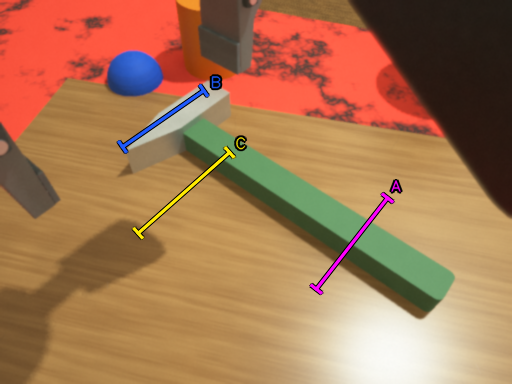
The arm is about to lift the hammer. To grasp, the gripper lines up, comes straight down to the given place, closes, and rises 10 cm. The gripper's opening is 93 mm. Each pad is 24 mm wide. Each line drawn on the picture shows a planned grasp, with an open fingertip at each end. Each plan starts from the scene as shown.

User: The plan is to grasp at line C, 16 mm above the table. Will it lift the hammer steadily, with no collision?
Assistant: No.

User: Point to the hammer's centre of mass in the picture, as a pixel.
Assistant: (199, 130)

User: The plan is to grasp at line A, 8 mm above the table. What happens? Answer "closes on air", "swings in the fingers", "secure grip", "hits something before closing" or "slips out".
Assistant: swings in the fingers
